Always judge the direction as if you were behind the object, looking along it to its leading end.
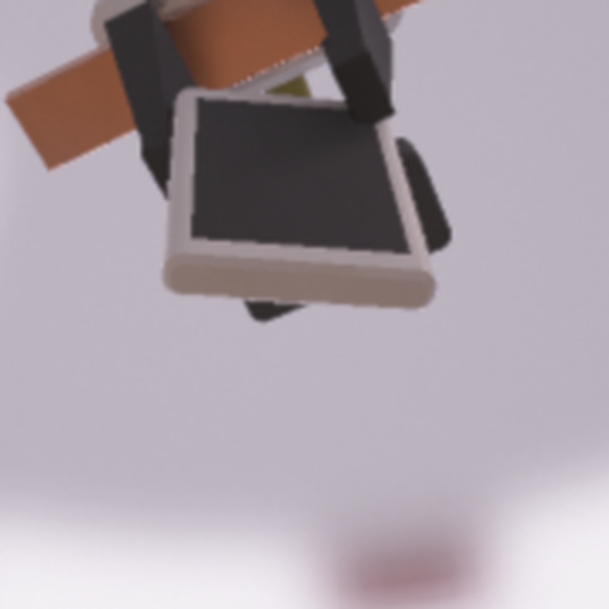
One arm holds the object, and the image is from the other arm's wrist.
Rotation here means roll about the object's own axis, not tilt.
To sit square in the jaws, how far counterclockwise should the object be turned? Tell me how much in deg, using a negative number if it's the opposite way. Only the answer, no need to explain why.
-31
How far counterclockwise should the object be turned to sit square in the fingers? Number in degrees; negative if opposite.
-31
